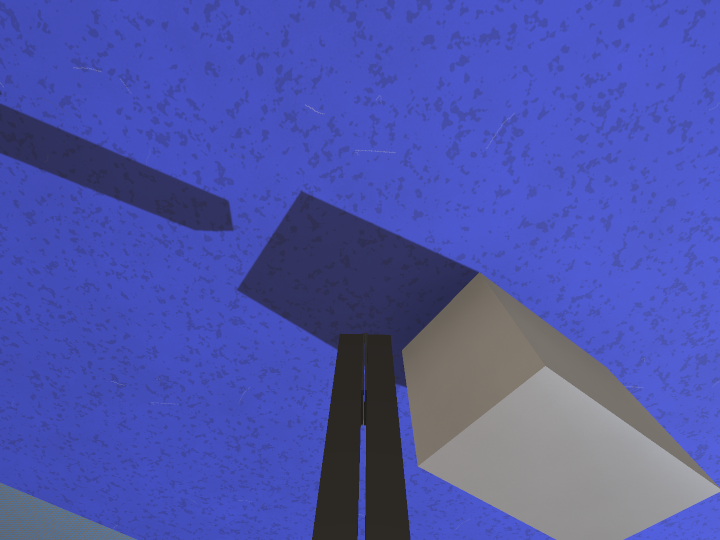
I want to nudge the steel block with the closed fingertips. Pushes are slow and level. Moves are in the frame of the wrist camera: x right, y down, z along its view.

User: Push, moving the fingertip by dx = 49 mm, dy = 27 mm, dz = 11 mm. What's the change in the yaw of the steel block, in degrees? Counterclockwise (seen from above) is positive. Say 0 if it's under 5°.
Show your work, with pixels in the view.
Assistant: The push goes from [364, 349] to [488, 411].
In the view, it goes mostly right.
The center of mass is at [531, 407]. Projected to the push's height, it's at [554, 448].
The push's line passes through the center of mass.
Pushing right, through the center of mass, slides it with almost no turn.
Answer: 0

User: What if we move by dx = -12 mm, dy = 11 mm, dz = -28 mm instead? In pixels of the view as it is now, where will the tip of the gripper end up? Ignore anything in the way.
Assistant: [322, 411]

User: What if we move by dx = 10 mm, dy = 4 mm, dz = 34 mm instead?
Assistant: [385, 340]
